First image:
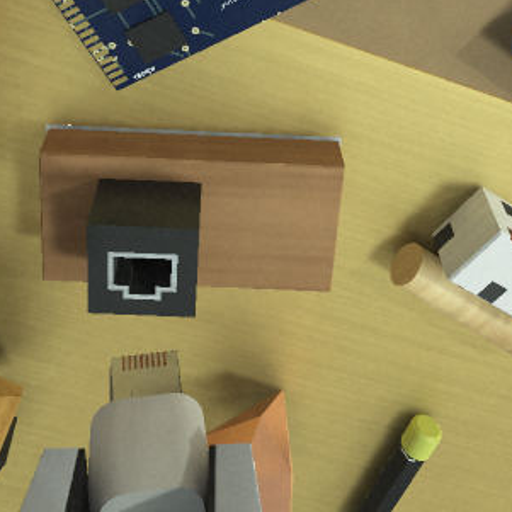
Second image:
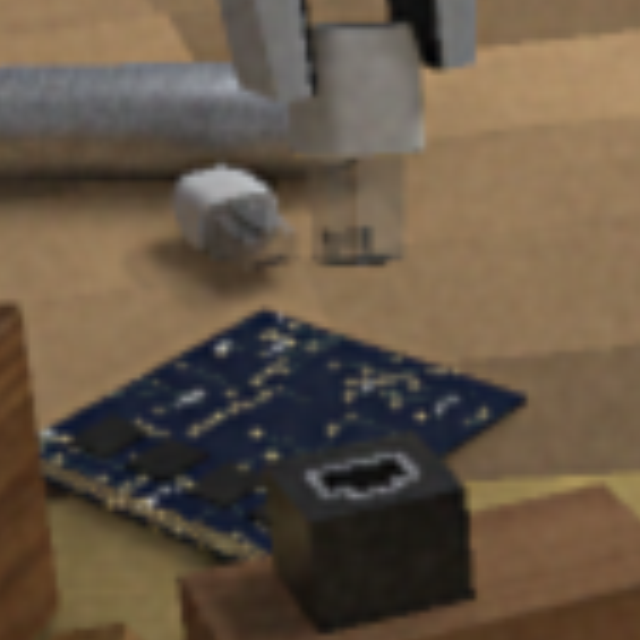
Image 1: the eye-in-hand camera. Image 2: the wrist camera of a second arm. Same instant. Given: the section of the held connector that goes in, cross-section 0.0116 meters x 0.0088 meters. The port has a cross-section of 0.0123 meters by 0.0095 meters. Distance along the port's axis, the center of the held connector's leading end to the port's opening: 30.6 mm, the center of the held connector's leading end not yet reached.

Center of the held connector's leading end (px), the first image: (145, 369)
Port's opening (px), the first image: (142, 272)
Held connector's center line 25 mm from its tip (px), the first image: (150, 481)
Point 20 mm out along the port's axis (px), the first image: (132, 340)
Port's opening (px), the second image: (362, 474)
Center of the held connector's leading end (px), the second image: (358, 260)
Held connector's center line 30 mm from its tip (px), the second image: (355, 44)
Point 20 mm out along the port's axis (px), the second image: (350, 343)
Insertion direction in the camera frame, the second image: [0.10, 0.94, 0.32]
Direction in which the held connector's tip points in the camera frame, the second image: [0.02, 0.98, 0.17]
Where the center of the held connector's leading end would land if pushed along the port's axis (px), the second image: (376, 461)
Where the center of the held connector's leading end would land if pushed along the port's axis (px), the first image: (158, 258)
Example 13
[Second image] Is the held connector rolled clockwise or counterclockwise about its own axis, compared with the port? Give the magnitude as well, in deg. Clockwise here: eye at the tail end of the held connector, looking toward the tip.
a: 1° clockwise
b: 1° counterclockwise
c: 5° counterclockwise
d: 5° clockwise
c
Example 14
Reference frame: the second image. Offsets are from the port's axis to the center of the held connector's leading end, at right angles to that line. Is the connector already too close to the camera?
No
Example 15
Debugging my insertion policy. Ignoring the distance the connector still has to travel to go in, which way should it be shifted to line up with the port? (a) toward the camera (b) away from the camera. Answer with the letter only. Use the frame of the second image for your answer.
a
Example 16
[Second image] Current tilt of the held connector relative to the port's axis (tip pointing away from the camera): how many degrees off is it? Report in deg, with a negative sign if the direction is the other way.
-9
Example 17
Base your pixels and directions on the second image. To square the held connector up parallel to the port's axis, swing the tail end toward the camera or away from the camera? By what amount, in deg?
Toward, 9°
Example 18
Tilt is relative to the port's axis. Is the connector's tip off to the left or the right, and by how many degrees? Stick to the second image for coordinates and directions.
The left, 4°
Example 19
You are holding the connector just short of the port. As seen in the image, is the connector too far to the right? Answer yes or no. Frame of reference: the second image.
Yes
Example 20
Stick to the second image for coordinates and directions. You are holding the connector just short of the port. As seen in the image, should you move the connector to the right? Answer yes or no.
No
